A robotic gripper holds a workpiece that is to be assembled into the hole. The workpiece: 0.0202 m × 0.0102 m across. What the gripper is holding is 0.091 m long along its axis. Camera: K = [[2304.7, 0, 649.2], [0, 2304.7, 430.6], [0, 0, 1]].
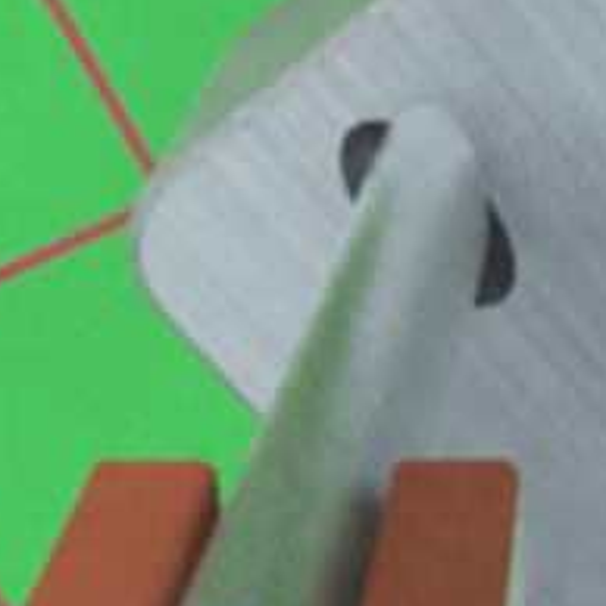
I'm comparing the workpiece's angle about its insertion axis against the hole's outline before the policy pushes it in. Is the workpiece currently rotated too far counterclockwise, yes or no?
No.
